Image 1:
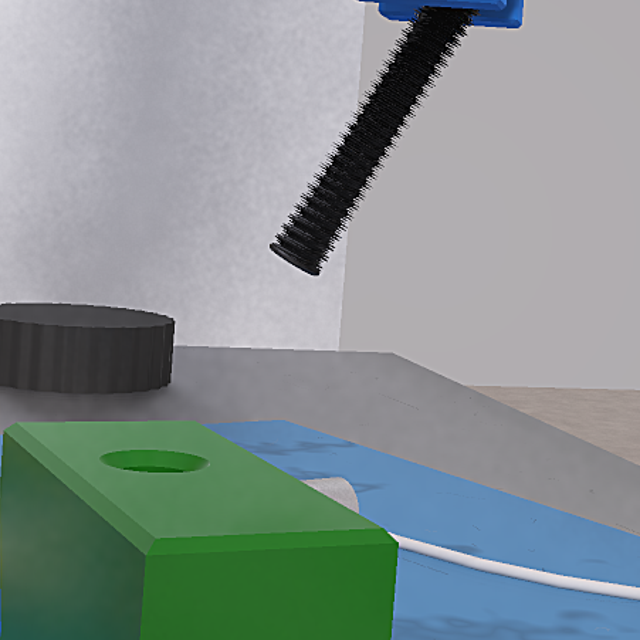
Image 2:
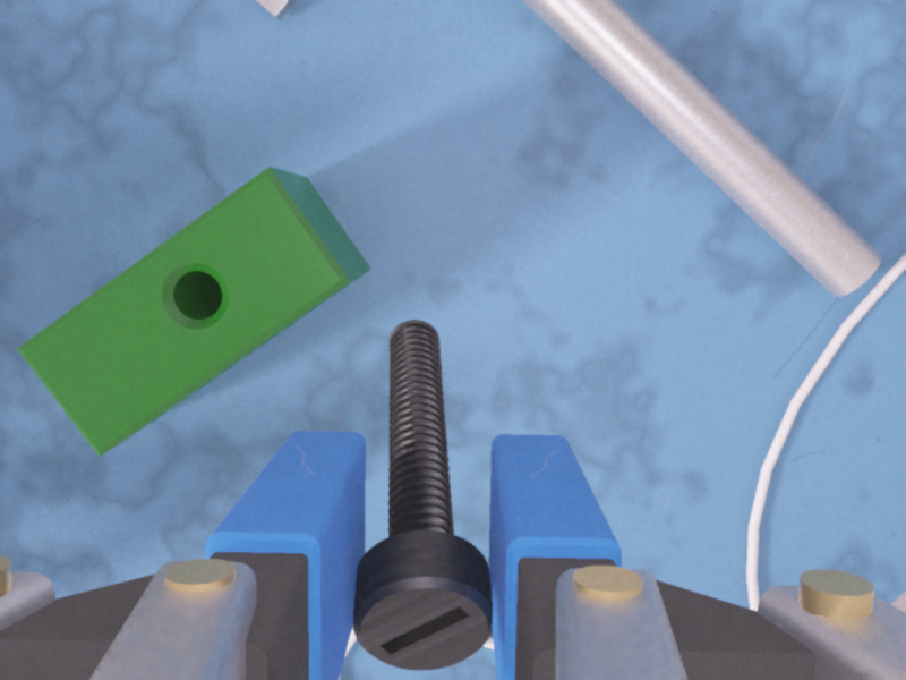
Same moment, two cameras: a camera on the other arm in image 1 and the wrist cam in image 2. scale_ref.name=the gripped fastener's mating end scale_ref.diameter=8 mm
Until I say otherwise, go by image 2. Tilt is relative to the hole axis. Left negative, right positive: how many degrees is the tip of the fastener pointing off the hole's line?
-3.5°

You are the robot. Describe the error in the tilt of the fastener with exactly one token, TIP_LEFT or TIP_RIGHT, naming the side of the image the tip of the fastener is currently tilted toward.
TIP_LEFT

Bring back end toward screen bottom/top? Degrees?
Toward screen top, 26.9°

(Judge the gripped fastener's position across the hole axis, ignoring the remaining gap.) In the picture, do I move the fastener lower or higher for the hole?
Move it higher in the picture.

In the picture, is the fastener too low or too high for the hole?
It's too low in the picture.

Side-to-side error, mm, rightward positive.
39.8 mm
